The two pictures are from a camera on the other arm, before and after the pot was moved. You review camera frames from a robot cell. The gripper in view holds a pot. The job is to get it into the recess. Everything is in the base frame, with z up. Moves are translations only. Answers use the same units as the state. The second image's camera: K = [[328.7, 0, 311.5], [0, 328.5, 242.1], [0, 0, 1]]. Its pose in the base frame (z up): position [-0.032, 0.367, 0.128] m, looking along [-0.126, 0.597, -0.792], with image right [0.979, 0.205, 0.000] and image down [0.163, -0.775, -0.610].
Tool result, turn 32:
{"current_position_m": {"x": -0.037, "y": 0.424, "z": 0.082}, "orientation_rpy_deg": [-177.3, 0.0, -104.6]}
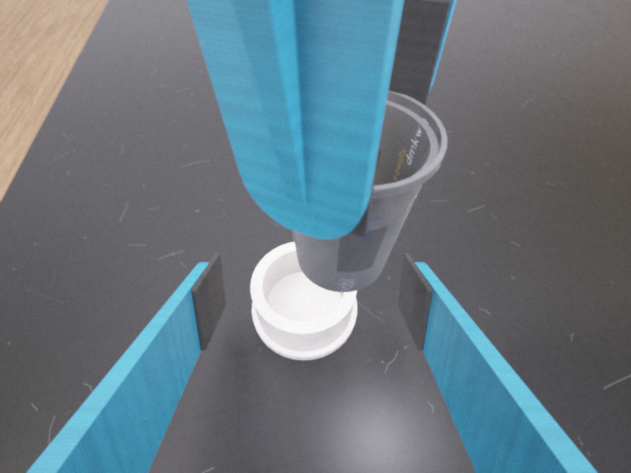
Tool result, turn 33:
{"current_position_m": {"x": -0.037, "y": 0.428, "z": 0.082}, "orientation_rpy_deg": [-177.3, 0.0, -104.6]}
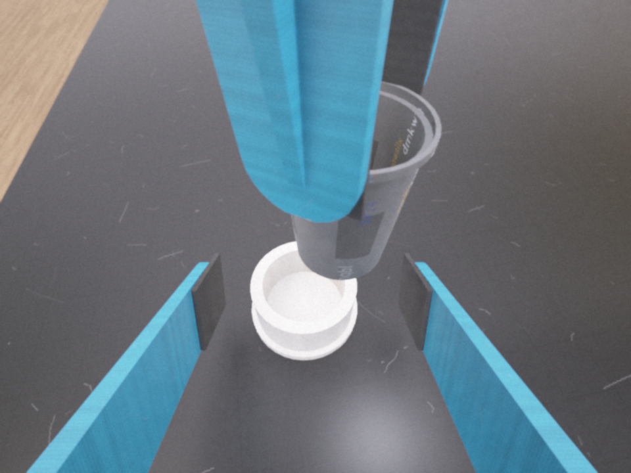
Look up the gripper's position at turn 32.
{"x": -0.037, "y": 0.424, "z": 0.082}
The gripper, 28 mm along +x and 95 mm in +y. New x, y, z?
{"x": -0.009, "y": 0.523, "z": 0.082}
